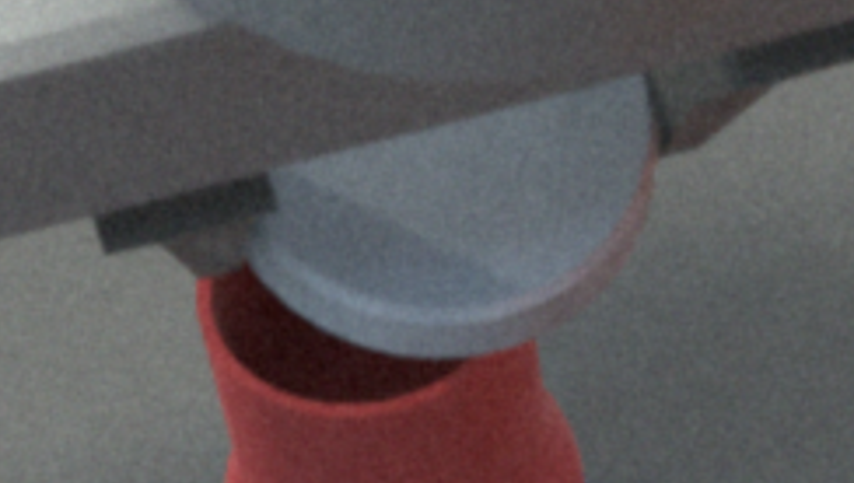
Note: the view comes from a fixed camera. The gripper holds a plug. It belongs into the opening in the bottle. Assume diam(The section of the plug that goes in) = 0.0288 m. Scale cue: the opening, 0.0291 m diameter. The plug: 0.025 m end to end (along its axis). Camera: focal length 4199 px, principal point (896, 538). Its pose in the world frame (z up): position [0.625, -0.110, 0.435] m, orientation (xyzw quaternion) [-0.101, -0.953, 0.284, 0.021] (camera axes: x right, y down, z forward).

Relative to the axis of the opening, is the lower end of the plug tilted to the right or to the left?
left
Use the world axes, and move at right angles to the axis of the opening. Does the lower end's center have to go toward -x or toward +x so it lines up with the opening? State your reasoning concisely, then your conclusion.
Move to the right ≈ -7.8 mm, along [-1.00, -0.01, 0.00]
Move further from the camera ≈ -0.6 mm, along [0.01, -1.00, 0.00]
x: -7.8 × -1.0 + -0.6 × 0.01 = 7.8 mm
Answer: +x
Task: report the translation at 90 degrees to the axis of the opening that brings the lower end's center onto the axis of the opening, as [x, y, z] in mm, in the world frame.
[7.8, 0.7, 0.0]
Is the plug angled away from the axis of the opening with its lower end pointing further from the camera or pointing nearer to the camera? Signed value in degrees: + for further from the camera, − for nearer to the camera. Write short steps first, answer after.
If it were straight, the plug would be seen about 38° from end-on
It's seen about 26° from end-on
Its tail end leans 38 - 26 = 12° nearer to the camera, so its lower end points further from the camera
Answer: 12
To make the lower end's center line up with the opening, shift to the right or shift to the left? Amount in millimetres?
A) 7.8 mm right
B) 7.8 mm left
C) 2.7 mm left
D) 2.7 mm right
B
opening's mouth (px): (360, 281)
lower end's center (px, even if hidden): (434, 237)
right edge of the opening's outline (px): (508, 253)
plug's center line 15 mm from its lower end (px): (436, 166)
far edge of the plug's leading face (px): (414, 124)
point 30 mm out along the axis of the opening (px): (318, 83)
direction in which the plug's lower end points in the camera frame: [-0.12, 0.37, 0.92]
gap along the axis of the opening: 3.9 mm
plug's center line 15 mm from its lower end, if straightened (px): (416, 139)
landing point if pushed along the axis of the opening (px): (438, 261)
